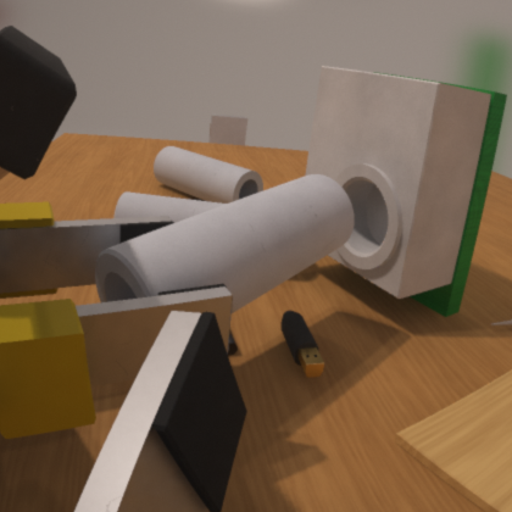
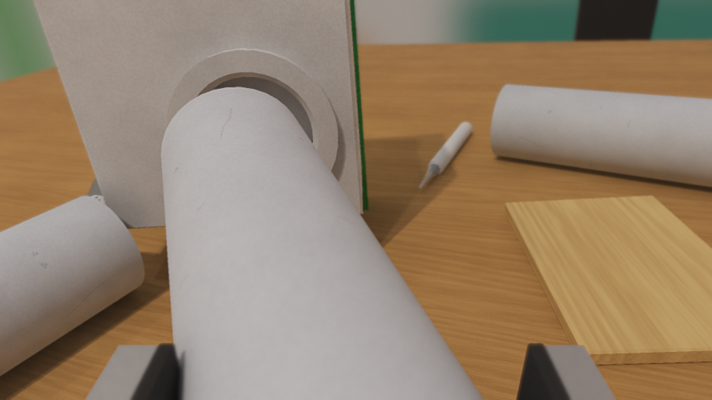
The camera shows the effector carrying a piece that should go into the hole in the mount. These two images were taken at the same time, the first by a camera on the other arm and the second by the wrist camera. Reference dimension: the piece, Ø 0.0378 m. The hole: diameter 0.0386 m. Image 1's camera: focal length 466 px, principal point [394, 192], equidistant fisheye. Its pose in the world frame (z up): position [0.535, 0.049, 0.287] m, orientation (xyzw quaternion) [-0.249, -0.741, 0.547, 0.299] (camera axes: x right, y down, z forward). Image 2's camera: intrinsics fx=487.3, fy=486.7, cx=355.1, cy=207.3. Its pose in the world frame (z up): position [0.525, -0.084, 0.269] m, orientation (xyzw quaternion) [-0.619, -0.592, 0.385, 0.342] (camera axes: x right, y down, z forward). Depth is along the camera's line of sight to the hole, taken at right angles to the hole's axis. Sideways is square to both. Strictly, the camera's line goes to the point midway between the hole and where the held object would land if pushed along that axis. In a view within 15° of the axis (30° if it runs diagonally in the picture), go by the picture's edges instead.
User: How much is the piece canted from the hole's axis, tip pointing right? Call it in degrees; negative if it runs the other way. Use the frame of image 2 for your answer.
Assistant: -19.5

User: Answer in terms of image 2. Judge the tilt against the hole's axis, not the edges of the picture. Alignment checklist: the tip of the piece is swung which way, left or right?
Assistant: left

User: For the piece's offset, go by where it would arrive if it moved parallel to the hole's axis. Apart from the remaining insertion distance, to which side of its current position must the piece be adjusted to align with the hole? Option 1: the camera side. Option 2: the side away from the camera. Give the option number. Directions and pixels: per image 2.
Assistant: 2
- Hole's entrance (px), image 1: [359, 217]
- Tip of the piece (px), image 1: [320, 212]
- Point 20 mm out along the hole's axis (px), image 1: [329, 220]
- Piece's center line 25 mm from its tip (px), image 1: [287, 228]
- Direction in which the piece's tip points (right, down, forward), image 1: [0.44, -0.23, 0.87]
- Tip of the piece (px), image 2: [236, 155]
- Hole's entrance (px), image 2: [253, 138]
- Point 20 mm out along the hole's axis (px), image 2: [240, 161]
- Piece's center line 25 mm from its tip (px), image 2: [252, 202]
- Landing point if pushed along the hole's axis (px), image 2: [254, 123]
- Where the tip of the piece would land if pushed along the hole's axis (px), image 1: [362, 209]

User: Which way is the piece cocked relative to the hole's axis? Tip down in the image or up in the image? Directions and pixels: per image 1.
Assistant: Up

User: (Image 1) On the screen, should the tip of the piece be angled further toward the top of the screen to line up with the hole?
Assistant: No

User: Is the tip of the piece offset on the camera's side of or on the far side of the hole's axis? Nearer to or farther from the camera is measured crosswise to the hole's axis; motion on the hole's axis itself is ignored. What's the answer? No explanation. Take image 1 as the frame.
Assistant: Camera's side

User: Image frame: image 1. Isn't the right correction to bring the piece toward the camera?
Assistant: No
